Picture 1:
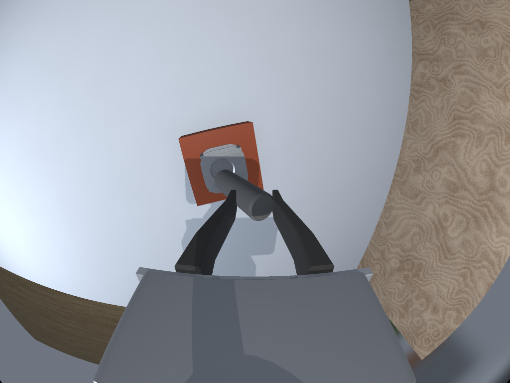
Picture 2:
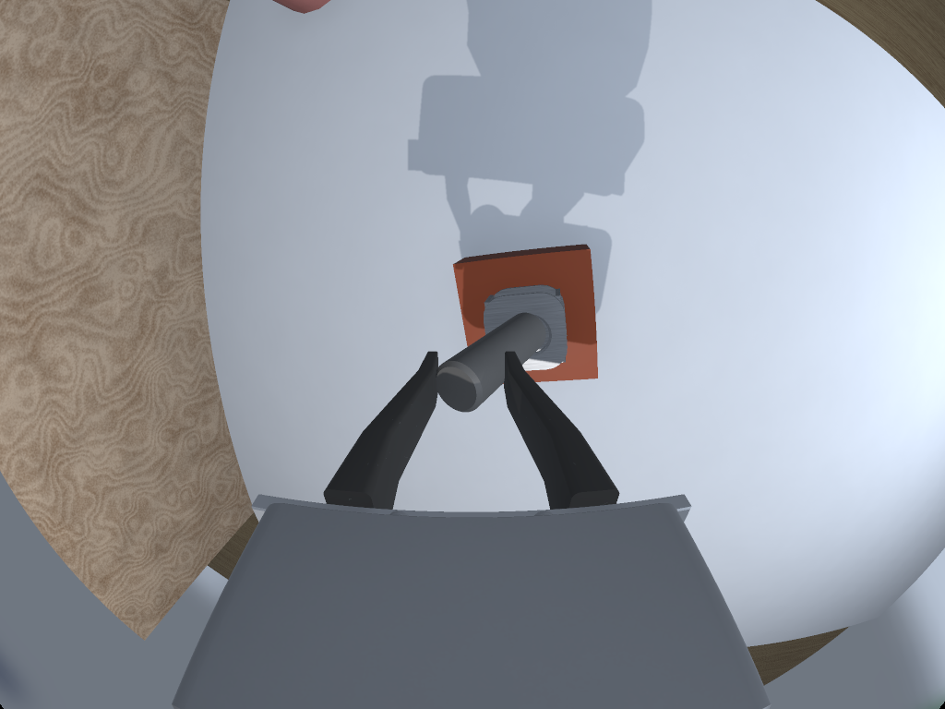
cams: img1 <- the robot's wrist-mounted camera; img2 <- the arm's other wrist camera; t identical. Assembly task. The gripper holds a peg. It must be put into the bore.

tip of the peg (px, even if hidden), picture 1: (223, 179)
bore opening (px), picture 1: (222, 170)
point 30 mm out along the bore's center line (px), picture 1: (224, 177)
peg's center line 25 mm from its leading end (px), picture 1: (232, 186)
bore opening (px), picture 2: (529, 335)
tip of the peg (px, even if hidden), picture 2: (528, 331)
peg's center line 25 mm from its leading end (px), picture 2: (511, 344)
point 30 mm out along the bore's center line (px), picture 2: (525, 352)
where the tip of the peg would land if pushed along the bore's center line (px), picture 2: (529, 324)
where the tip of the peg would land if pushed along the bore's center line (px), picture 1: (223, 176)

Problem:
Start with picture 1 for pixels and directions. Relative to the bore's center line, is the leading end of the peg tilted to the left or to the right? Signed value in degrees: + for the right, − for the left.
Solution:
-17

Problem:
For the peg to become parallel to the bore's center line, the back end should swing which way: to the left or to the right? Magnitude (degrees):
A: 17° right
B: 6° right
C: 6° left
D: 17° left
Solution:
D

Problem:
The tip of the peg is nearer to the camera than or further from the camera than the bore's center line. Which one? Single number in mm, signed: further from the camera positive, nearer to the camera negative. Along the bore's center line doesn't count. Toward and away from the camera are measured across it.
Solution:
7.7

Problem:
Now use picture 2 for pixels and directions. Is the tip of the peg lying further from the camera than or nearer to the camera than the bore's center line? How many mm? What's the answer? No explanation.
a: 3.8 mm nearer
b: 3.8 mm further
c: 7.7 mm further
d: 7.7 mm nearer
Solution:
d
